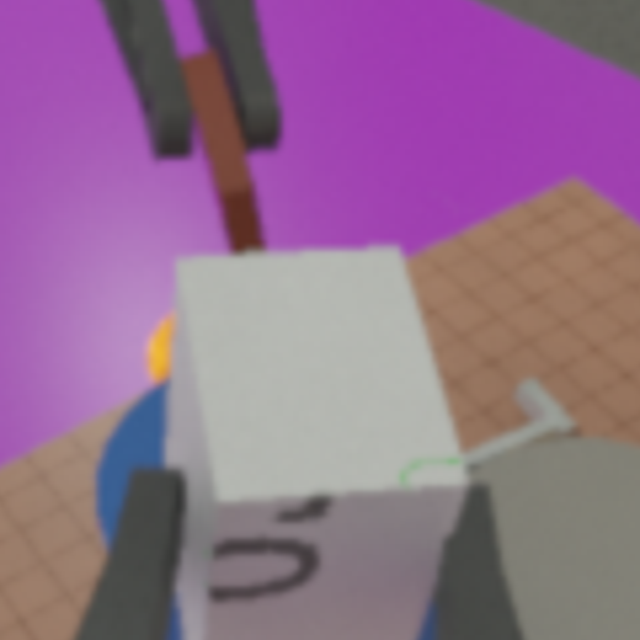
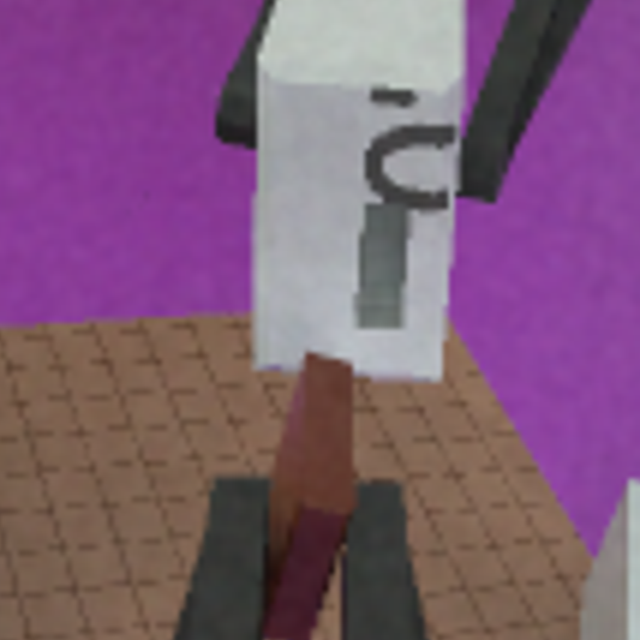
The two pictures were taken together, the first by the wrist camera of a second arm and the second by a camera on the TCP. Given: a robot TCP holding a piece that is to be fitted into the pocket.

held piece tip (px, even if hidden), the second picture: (310, 420)
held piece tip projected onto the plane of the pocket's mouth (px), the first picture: (282, 406)
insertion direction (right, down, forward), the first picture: [0.15, 0.85, -0.51]
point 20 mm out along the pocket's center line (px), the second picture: (374, 354)
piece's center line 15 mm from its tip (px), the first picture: (221, 149)
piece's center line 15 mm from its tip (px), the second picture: (307, 502)
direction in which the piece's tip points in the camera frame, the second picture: [0.04, -0.58, 0.81]
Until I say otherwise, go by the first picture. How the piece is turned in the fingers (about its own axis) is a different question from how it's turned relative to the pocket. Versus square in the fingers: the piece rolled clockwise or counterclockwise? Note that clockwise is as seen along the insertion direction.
clockwise
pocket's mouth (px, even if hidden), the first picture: (234, 393)
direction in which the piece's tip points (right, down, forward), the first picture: [0.21, 0.86, -0.46]
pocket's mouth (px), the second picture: (382, 267)
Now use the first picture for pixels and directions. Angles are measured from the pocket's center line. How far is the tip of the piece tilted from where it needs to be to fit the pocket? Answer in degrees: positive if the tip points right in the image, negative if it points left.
+2.8°
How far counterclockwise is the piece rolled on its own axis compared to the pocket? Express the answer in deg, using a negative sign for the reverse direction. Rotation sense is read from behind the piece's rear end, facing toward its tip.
-12.6
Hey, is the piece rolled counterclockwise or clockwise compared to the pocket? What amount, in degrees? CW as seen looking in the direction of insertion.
12.6 degrees clockwise
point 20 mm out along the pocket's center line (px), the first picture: (210, 266)
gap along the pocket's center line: 28.9 mm
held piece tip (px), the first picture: (244, 230)
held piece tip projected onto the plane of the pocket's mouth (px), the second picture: (330, 286)
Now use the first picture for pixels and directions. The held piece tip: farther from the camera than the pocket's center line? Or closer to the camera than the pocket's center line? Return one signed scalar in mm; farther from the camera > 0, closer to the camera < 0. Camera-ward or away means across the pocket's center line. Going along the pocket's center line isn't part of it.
+4.0
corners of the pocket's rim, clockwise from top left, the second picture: (361, 201), (410, 205), (402, 330), (355, 327)
